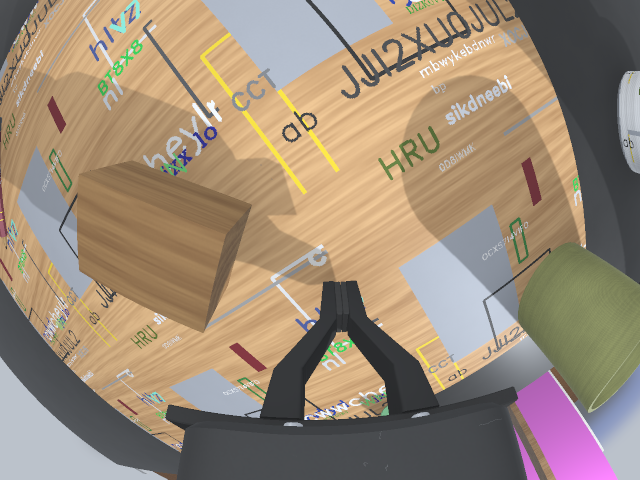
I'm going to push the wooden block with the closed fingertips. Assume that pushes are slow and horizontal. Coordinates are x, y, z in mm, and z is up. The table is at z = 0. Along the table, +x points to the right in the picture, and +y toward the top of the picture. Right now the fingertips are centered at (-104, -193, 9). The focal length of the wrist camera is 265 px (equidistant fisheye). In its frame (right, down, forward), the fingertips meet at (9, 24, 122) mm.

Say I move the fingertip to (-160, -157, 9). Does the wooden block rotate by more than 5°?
Yes
